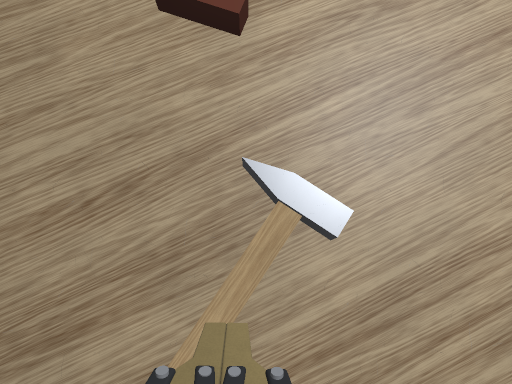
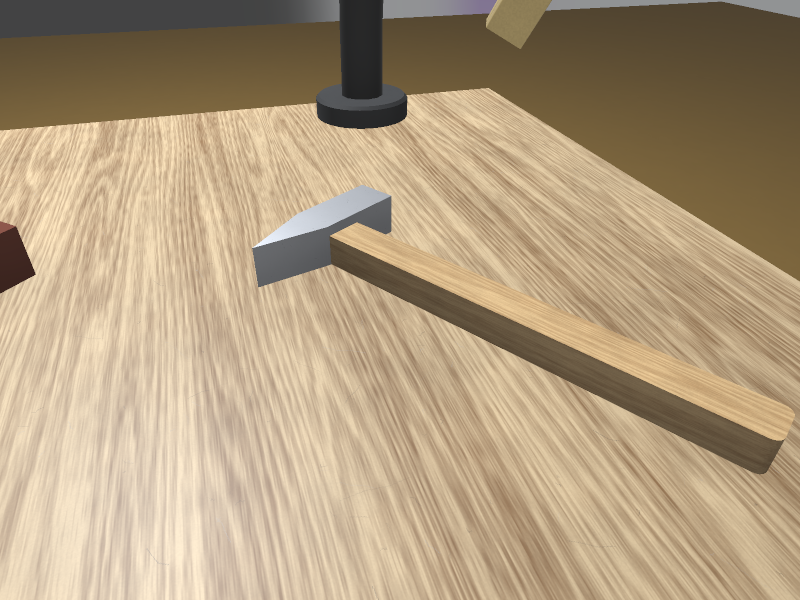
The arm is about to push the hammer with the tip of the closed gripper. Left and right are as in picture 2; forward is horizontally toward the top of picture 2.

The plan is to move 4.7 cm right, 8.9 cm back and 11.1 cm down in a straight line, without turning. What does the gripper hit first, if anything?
Nothing
